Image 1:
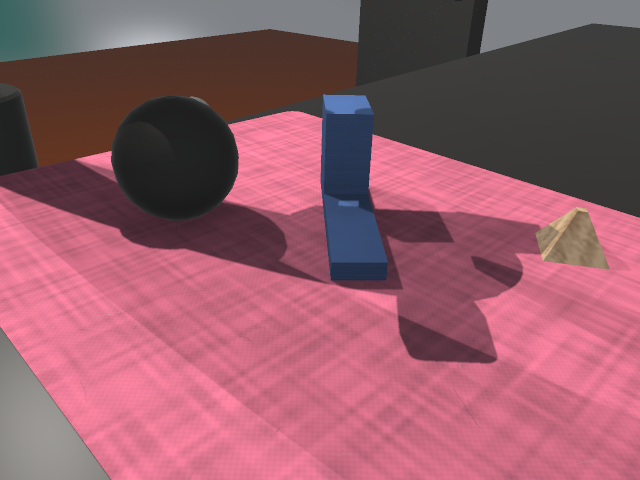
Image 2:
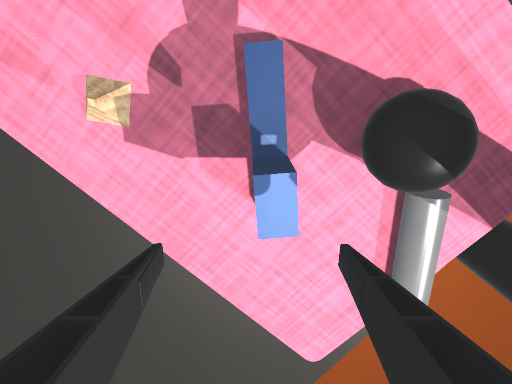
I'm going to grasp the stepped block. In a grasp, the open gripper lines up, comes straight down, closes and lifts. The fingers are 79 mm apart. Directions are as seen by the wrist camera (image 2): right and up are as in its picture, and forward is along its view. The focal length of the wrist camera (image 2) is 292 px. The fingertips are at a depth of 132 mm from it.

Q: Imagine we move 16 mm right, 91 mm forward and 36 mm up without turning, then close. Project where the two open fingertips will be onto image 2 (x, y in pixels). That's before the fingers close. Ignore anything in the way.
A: [222, 181] and [326, 182]

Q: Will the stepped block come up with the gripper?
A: Yes.

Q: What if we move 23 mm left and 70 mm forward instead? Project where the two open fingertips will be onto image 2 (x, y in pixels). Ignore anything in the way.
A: [162, 232] and [277, 233]

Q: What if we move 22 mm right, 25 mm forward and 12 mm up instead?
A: [220, 222] and [367, 222]

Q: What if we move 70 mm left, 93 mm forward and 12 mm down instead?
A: [109, 243] and [213, 244]
